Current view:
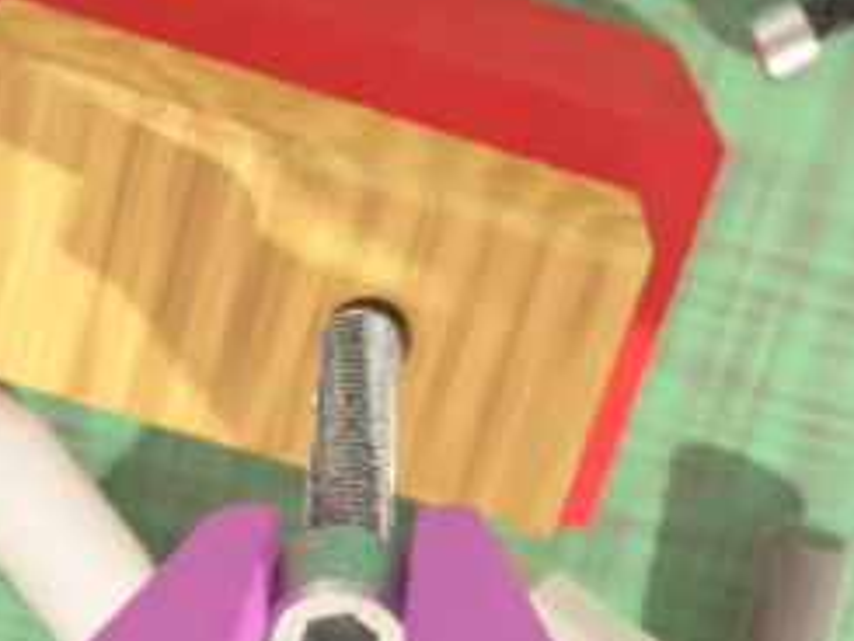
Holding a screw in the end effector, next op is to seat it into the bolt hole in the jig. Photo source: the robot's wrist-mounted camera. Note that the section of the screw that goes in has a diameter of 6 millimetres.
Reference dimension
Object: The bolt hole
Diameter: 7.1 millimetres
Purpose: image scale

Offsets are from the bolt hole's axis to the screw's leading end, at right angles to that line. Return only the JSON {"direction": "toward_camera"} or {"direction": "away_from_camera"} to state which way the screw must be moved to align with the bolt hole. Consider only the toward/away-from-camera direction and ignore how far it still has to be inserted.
{"direction": "away_from_camera"}

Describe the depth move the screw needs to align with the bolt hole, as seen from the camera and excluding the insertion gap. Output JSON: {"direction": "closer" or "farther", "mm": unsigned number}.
{"direction": "farther", "mm": 3.2}

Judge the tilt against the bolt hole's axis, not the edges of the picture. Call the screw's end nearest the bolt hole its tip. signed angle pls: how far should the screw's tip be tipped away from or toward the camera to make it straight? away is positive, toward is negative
+14°

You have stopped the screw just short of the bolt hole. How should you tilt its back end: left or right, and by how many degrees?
Left, 4°
